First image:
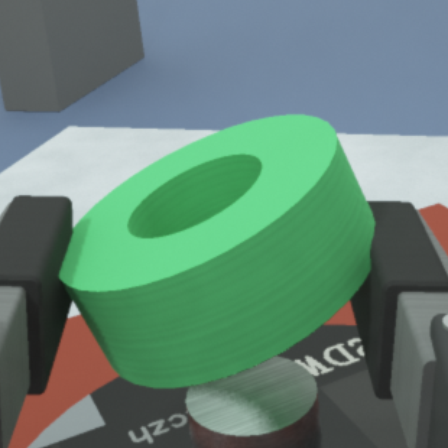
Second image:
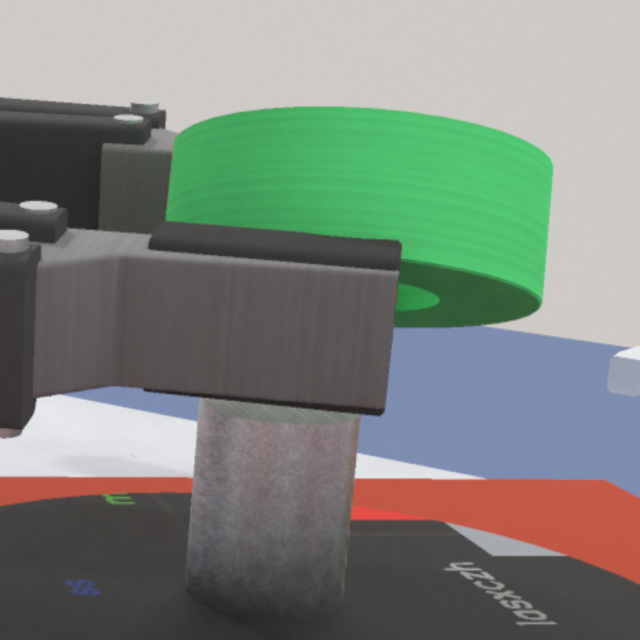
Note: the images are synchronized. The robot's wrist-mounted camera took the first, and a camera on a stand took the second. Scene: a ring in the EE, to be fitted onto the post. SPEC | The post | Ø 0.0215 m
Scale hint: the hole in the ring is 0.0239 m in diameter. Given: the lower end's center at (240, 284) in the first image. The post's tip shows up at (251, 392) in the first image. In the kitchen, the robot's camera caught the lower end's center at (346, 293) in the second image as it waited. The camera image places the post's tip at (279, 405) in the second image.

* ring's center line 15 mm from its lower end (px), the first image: (202, 209)
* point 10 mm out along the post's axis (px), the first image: (245, 339)
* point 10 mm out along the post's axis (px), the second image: (286, 332)
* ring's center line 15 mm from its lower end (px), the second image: (356, 182)
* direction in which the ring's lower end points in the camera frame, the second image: [-0.12, 0.99, -0.11]
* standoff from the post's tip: 15.9 mm
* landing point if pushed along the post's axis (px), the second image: (335, 411)
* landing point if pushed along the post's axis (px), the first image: (250, 366)
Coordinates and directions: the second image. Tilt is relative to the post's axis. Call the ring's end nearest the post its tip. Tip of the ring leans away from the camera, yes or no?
No
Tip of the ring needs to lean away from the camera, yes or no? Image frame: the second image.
Yes
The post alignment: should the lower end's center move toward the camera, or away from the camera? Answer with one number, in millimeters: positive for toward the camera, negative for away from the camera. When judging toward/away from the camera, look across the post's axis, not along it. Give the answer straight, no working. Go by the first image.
7.3
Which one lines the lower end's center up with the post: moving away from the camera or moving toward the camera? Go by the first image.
toward
